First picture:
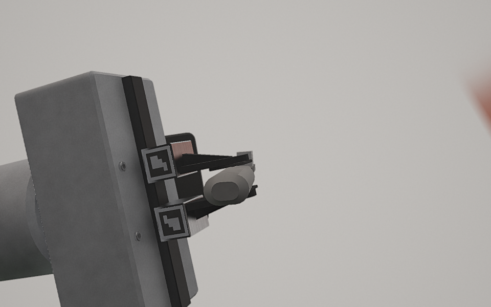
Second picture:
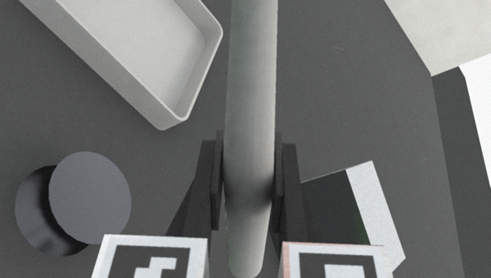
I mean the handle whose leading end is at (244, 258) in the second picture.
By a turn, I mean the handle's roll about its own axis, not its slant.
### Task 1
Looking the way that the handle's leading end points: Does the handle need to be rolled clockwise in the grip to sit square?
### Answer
yes
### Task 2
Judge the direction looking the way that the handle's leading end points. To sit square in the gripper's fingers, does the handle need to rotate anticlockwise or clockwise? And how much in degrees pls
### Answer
clockwise, 8°
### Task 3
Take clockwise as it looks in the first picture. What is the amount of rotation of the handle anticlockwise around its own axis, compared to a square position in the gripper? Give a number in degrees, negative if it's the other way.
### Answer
-8
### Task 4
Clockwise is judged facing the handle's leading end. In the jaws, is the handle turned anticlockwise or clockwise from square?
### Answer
clockwise
